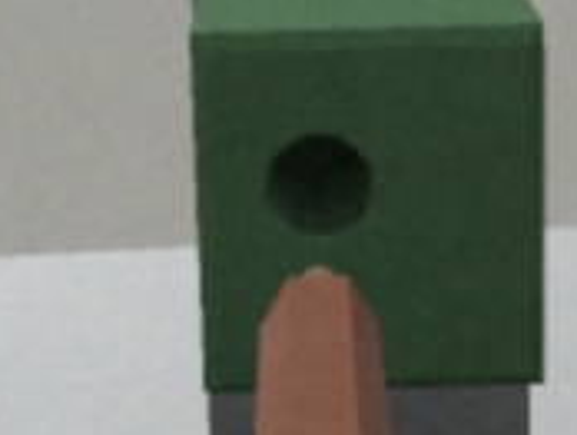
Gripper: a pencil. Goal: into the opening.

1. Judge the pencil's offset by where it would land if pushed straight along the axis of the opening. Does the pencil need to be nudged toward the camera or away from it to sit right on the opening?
Toward it

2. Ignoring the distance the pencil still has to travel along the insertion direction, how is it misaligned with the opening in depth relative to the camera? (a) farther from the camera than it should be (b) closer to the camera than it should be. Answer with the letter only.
a

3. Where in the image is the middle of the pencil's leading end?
(318, 269)

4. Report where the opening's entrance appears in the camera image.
(320, 187)

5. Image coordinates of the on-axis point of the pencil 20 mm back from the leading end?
(320, 338)

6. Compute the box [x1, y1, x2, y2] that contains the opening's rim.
[268, 136, 372, 237]

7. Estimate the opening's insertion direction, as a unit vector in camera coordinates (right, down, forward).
[-0.01, -0.20, 0.98]

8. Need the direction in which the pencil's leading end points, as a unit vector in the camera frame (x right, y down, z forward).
[-0.01, -0.20, 0.98]

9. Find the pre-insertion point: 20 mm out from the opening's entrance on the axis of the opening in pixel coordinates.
(322, 241)

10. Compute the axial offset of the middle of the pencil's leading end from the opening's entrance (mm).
20

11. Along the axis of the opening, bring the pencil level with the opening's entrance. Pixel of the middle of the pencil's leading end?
(316, 213)

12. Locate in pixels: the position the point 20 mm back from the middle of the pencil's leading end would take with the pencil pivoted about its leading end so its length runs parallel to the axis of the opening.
(320, 338)
